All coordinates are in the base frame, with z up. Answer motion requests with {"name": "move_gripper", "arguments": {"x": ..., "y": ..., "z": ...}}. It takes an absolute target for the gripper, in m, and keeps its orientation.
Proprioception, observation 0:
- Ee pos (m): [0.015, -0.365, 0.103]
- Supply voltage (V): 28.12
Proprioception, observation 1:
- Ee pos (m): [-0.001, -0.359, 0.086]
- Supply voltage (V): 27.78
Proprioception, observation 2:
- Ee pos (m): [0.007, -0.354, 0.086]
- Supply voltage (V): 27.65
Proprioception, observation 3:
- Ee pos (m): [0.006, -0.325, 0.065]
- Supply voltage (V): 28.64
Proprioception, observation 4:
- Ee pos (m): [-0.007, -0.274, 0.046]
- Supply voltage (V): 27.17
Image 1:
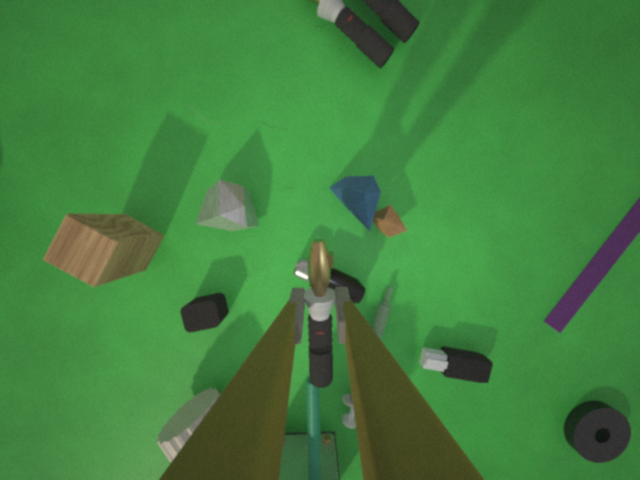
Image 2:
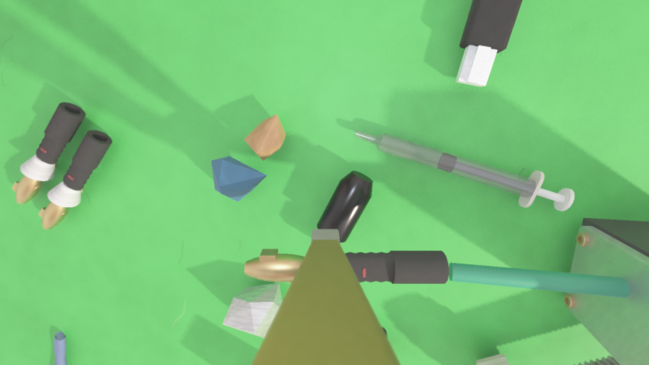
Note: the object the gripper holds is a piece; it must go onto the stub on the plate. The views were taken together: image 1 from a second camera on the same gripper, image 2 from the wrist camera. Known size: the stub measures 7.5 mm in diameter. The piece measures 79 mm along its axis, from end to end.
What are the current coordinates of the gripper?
[-0.007, -0.274, 0.046]
